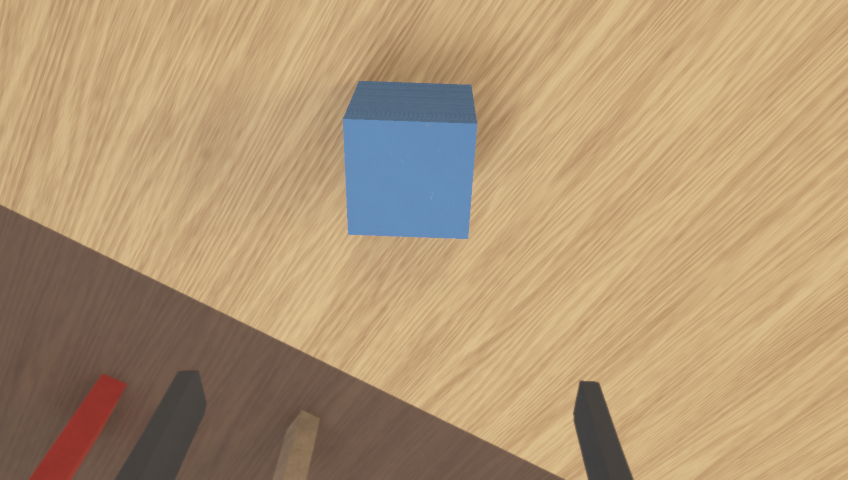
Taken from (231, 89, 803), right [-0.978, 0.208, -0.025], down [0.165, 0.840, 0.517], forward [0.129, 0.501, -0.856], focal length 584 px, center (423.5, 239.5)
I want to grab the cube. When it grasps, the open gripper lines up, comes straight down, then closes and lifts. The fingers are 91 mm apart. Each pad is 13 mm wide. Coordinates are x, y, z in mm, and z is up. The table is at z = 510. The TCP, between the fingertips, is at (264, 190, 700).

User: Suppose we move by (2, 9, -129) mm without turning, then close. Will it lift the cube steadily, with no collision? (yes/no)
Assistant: no
